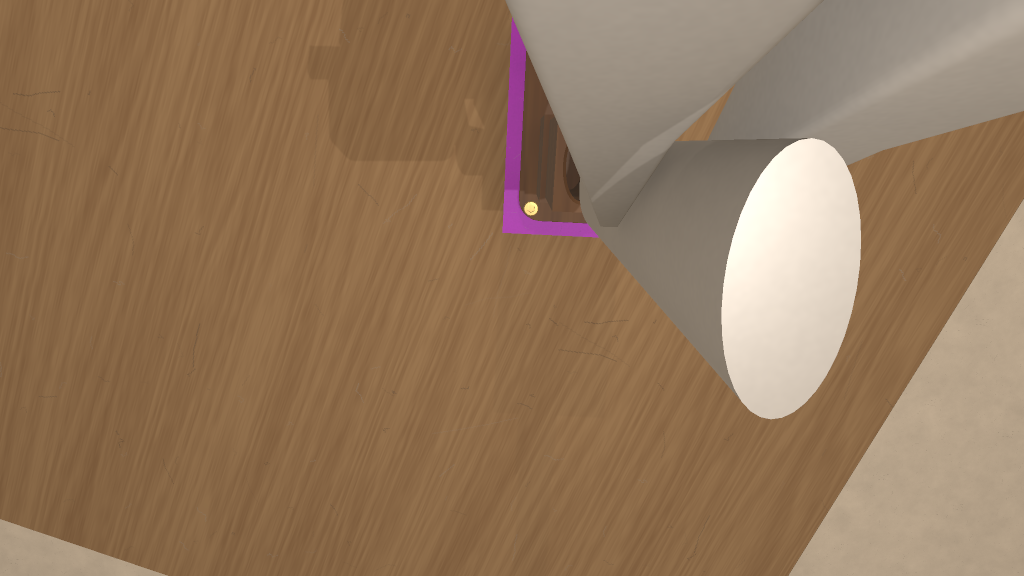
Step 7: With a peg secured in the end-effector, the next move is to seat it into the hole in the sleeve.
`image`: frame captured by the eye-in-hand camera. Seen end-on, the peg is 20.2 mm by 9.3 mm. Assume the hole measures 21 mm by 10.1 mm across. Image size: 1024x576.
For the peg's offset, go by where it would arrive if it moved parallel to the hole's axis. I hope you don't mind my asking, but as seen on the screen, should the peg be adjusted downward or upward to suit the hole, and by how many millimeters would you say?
Upward, 4 mm
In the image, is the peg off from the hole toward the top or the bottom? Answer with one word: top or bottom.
bottom
